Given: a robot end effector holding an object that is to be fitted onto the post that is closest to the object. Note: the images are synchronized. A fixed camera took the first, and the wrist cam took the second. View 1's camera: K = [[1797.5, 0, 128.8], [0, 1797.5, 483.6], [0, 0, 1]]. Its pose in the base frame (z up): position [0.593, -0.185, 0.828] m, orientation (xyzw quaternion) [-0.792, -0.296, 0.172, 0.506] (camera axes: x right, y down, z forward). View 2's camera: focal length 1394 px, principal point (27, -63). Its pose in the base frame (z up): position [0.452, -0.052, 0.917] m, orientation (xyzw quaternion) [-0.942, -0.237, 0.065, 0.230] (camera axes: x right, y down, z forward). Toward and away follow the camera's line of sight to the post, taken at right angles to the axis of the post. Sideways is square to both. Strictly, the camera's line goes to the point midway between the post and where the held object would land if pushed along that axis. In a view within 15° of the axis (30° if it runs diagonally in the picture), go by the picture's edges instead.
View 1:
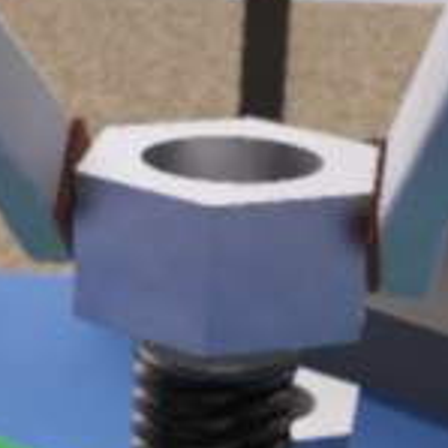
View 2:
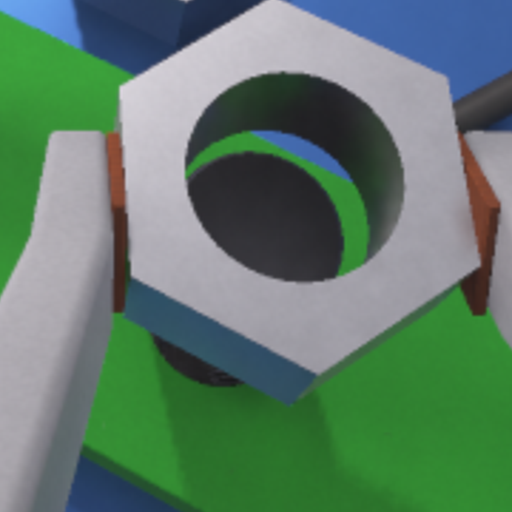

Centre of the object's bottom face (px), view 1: (224, 302)
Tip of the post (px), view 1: (217, 342)
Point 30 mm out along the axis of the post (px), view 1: (227, 131)
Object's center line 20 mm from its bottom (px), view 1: (231, 161)
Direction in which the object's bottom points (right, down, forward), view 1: [-0.03, 0.90, 0.43]
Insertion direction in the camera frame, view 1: [-0.03, 0.90, 0.43]
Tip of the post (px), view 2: (256, 233)
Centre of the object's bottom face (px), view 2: (269, 224)
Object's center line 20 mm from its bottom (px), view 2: (293, 174)
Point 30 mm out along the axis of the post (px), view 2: (291, 159)
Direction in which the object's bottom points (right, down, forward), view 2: [0.01, 0.46, 0.89]
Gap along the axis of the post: 6.2 mm
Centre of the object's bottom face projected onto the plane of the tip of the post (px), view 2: (262, 237)
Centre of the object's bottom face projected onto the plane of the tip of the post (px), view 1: (222, 344)
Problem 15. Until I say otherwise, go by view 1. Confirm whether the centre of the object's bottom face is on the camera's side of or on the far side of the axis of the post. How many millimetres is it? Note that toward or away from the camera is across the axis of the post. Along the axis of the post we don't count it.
Camera's side, 0.6 mm
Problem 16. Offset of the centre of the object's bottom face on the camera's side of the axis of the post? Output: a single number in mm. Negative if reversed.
0.6
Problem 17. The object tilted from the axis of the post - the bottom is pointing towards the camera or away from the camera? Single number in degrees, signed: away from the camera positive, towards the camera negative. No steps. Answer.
0
